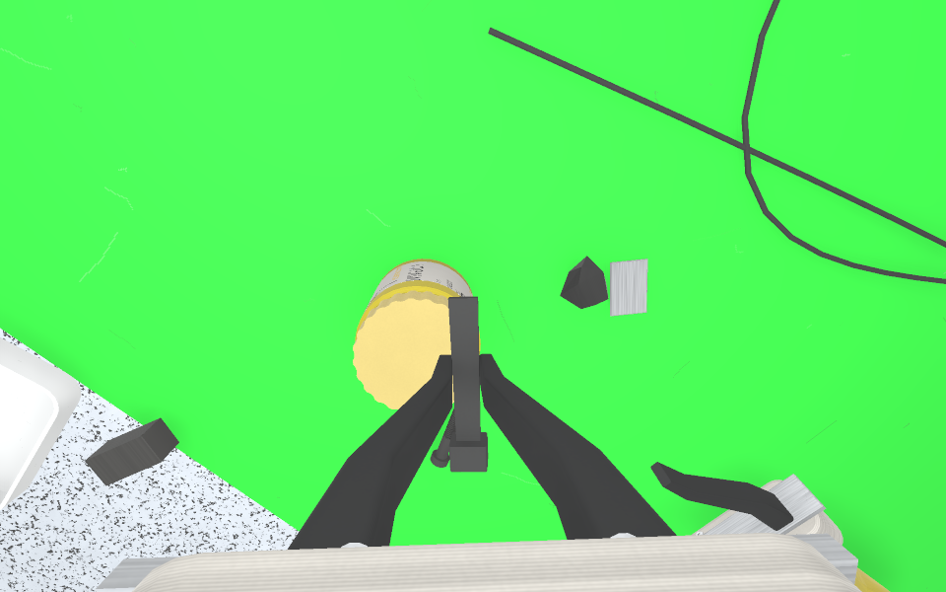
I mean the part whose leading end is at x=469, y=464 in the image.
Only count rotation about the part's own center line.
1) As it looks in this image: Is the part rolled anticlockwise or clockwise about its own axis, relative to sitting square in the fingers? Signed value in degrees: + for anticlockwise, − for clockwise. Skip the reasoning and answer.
-6
